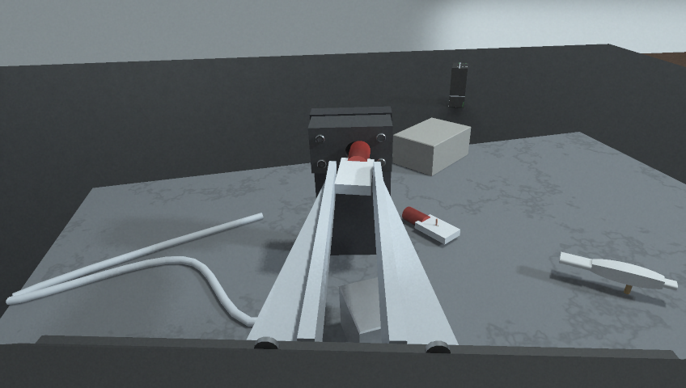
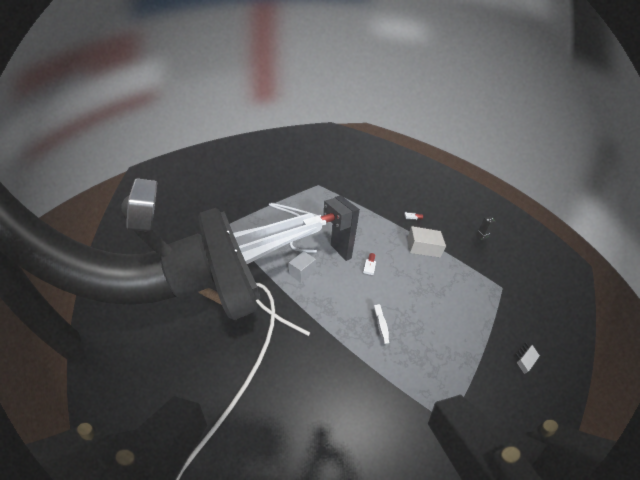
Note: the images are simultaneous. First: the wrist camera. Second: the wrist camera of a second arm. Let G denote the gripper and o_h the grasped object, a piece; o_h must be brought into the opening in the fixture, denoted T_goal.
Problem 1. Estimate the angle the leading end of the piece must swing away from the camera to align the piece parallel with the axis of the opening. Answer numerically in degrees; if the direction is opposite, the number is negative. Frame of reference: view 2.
+4.7

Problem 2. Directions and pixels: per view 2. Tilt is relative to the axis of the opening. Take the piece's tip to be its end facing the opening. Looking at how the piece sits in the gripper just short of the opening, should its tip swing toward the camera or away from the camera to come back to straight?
Its tip should swing 4.7° away from the camera.

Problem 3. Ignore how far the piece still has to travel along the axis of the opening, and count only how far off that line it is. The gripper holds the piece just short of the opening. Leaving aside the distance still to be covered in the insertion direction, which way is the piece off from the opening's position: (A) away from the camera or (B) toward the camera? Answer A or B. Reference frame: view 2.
B

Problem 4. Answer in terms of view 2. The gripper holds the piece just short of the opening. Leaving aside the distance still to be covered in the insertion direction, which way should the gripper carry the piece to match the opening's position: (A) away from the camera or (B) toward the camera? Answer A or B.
A
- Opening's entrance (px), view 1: (355, 151)
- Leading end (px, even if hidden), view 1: (360, 149)
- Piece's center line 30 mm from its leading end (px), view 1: (354, 179)
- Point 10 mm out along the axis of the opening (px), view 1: (355, 159)
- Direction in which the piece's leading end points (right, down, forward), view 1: [0.11, -0.50, 0.86]
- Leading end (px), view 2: (332, 216)
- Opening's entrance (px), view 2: (332, 216)
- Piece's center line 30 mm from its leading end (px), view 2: (311, 222)
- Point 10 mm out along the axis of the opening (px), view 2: (326, 218)
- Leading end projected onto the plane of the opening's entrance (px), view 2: (333, 216)
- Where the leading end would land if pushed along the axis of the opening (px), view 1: (360, 148)

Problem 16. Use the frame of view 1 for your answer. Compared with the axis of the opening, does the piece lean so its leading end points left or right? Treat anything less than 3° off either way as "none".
Right

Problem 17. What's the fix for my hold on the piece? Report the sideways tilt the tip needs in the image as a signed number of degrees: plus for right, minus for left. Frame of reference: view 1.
-4.8°

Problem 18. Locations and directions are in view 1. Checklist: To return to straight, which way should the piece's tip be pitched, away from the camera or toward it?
The tip should be pitched 1.7° away from the camera.

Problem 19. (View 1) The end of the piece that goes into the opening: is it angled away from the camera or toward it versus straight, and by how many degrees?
Toward the camera, 1.7°
